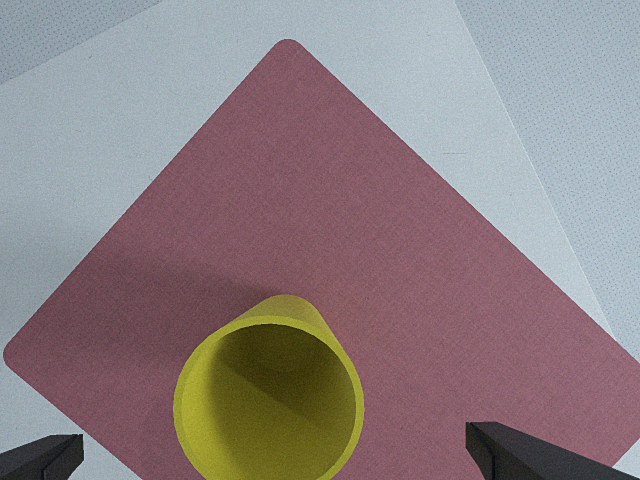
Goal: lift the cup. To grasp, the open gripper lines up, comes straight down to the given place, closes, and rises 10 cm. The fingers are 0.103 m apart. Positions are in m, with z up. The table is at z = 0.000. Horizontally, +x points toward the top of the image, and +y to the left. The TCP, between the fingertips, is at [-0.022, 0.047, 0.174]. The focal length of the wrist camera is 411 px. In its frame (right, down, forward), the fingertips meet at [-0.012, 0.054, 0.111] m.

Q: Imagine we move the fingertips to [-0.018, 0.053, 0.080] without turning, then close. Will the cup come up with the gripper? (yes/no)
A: yes

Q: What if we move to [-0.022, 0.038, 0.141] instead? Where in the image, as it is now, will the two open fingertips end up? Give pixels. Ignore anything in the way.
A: [164, 393] and [456, 384]

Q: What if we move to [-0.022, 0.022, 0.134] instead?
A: [213, 384] and [491, 376]
